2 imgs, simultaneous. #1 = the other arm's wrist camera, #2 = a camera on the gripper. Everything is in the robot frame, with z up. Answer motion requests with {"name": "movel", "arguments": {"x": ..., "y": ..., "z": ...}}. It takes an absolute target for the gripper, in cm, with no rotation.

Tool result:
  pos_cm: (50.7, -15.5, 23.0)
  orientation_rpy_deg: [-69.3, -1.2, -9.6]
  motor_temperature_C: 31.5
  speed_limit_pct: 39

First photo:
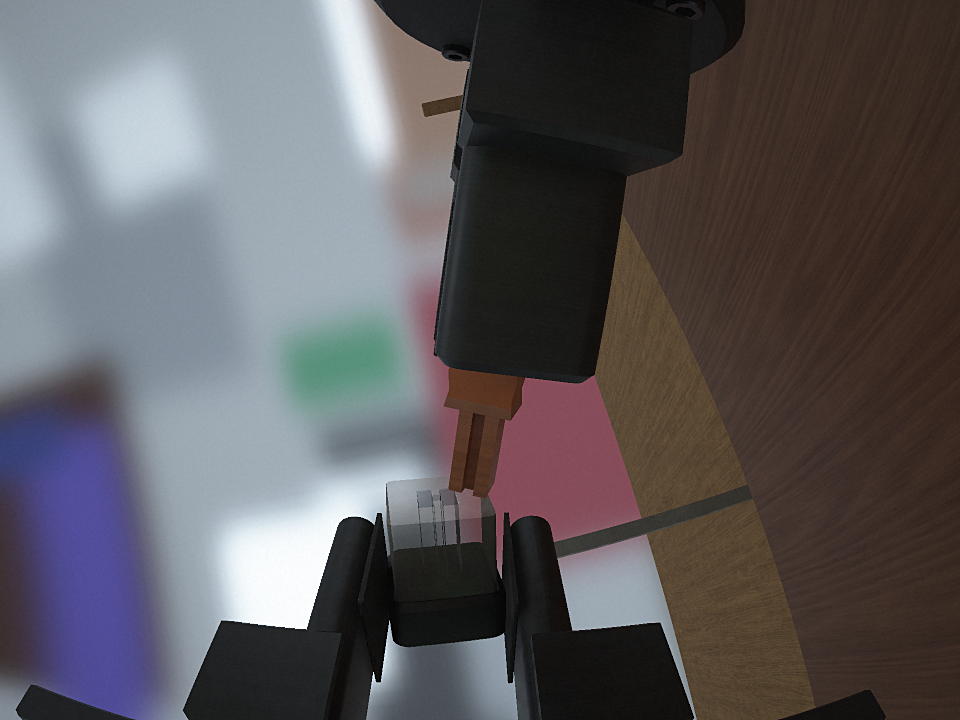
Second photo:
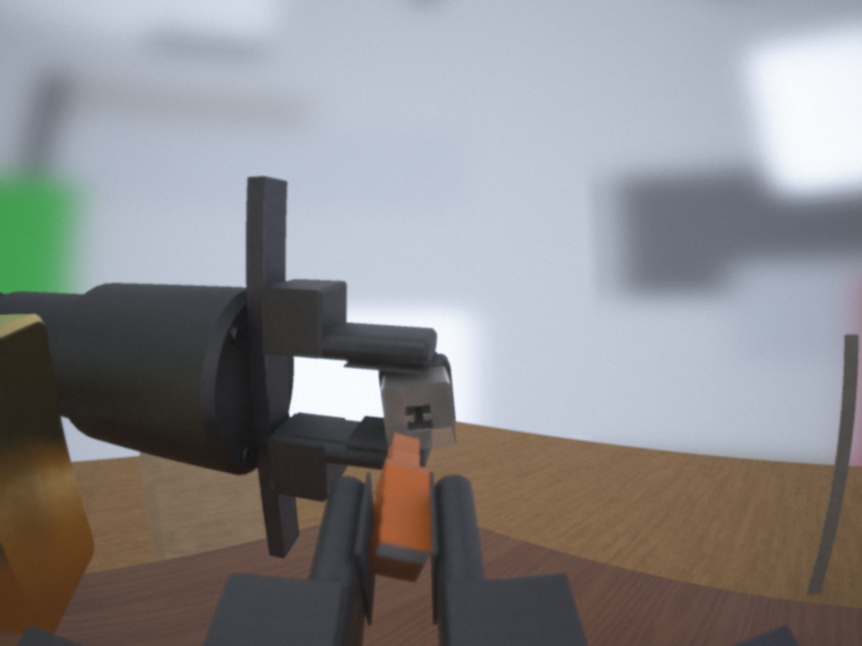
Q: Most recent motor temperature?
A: 31.5 C
